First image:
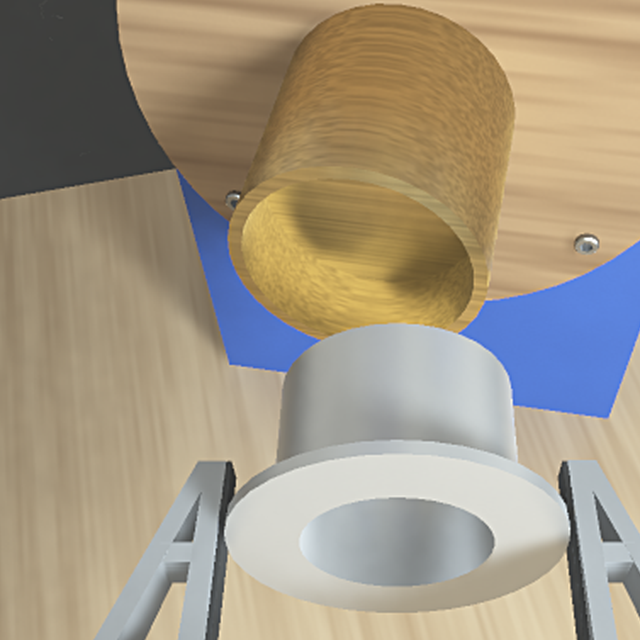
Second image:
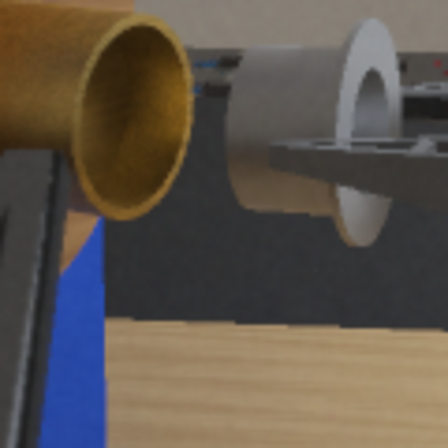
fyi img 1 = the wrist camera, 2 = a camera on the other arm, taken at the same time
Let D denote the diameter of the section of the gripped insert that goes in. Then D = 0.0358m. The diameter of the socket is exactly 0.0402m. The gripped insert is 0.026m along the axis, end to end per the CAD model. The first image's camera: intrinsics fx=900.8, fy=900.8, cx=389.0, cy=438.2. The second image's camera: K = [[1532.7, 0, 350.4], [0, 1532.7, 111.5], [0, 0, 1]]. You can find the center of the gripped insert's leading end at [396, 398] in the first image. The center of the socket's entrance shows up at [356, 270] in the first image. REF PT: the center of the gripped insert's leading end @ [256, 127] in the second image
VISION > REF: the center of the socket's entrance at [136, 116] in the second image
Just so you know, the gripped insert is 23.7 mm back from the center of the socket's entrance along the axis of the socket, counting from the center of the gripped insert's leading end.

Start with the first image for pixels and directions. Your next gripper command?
Tilt the gripped insert's back end 10° left and 4° farther from the camera, pivoting on its leading end. Shift the gripped insert 11.2 mm left. Then guide it straight in.
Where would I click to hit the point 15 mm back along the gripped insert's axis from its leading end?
[396, 480]
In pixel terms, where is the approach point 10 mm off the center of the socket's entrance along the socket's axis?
[344, 315]
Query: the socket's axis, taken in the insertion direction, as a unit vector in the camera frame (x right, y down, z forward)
[0.18, -0.84, 0.51]
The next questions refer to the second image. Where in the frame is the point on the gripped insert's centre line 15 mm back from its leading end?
[322, 130]
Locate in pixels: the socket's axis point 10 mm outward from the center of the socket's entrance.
[174, 122]
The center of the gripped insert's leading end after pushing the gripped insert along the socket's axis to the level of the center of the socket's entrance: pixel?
[165, 114]
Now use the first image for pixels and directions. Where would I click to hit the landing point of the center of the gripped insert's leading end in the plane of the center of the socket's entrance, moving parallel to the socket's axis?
[421, 284]
